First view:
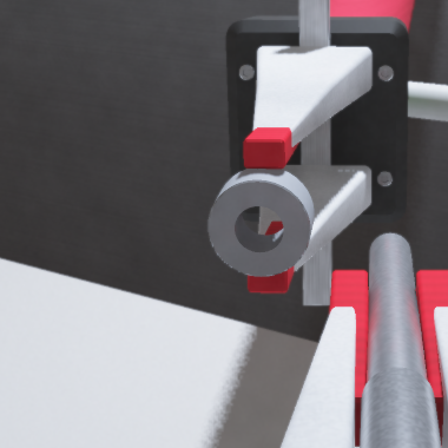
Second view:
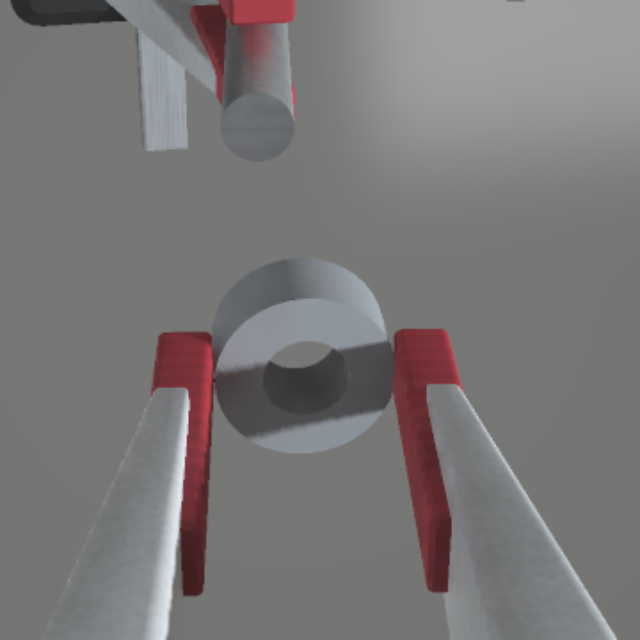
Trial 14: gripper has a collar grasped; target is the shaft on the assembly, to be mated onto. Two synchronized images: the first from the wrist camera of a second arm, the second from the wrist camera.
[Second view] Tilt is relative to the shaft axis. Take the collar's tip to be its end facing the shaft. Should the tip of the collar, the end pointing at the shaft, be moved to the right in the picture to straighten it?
Yes
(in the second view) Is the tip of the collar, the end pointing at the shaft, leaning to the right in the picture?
No
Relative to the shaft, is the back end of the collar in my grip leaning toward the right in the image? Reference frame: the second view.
Yes
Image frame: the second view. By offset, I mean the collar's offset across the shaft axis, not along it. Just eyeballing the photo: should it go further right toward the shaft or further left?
It should go further left.
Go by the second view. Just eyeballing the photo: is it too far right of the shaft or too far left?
It's too far right.
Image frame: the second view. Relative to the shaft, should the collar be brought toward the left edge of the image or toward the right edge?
It should be brought toward the left edge.
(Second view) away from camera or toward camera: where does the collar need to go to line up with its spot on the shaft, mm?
toward camera, 25.1 mm
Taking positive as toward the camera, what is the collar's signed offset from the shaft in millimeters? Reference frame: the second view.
-25.1 mm
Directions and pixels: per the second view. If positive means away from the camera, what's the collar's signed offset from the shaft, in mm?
+25.1 mm
